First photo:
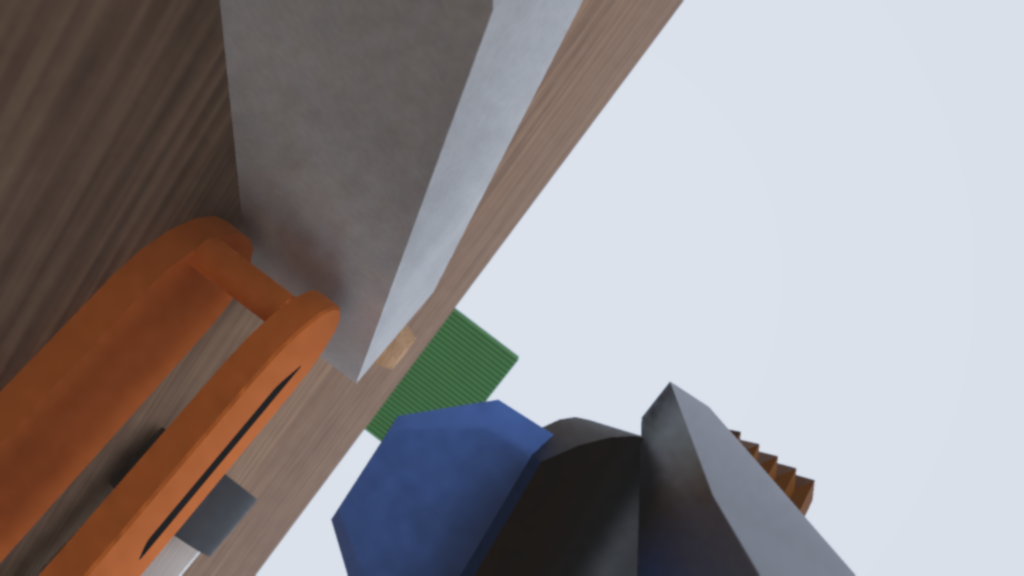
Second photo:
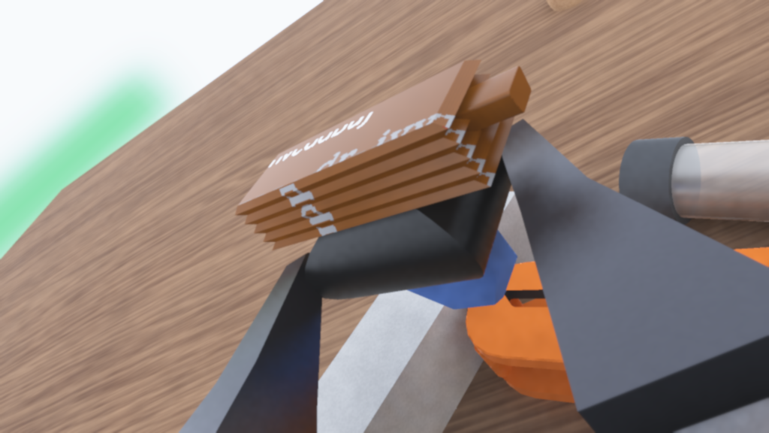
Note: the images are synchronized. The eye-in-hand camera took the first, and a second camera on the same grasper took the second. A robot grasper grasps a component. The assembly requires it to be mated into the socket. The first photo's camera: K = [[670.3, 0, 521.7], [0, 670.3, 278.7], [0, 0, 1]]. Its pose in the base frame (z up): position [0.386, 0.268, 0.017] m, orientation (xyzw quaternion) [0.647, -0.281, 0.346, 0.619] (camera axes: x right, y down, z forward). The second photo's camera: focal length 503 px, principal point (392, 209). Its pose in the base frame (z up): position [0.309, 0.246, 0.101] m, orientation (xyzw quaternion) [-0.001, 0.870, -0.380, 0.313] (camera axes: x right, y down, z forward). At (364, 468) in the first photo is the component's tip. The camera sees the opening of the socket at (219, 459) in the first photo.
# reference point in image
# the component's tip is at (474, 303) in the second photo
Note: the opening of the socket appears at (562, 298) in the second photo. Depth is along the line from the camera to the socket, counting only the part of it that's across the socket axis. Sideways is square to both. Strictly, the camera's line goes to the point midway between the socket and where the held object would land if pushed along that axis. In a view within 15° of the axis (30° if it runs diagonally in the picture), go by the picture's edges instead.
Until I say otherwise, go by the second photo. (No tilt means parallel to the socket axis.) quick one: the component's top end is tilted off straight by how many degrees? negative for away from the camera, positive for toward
-6°
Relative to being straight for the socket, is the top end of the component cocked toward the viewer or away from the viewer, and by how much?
Away from the viewer, 6°
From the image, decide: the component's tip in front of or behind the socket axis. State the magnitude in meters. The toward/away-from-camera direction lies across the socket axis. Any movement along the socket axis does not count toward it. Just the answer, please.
in front, 0.0017 m
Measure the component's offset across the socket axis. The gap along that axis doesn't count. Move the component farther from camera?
Yes
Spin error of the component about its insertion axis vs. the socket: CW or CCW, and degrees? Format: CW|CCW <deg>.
CCW 3
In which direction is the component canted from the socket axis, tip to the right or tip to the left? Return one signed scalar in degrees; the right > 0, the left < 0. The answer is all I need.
2
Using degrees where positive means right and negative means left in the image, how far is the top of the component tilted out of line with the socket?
-2°
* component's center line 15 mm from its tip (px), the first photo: (462, 528)
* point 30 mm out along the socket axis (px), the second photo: (511, 219)
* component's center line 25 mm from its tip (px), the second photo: (413, 231)
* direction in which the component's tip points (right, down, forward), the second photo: [0.59, 0.69, 0.43]
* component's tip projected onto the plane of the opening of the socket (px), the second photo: (506, 342)
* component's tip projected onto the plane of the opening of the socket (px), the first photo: (257, 386)
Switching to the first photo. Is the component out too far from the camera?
No
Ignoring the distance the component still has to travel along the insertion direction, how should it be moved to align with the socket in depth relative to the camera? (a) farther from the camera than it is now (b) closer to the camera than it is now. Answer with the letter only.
a
